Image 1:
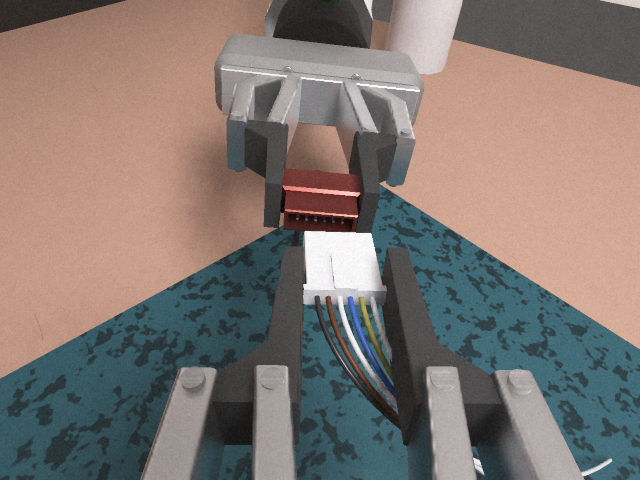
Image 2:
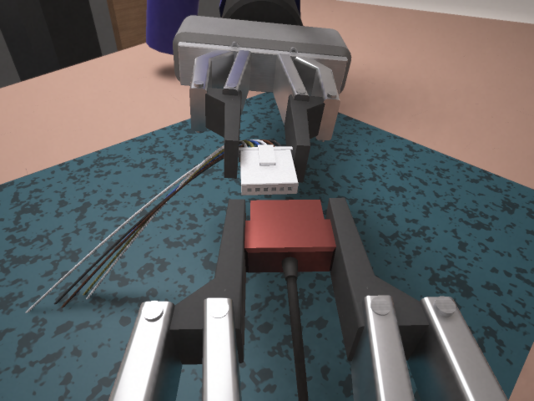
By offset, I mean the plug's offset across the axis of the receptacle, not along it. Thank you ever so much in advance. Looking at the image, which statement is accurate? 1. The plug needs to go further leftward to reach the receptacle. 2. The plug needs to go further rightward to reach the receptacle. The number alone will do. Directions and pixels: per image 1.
1
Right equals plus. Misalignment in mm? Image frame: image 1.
5 mm
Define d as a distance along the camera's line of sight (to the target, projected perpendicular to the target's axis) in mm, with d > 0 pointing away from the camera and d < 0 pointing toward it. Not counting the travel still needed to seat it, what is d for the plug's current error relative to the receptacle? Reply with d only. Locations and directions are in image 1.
-1
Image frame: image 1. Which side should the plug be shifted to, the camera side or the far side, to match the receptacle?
The far side, 1 mm.
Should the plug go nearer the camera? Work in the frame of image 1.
No
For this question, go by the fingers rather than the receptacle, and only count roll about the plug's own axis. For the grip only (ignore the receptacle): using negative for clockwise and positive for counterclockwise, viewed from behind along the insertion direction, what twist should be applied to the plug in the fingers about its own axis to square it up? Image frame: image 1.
4.1°
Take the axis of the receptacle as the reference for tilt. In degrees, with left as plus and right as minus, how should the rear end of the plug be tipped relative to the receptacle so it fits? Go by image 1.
+2.8°
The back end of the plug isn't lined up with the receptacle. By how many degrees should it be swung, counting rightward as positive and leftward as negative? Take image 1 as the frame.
-2.8°
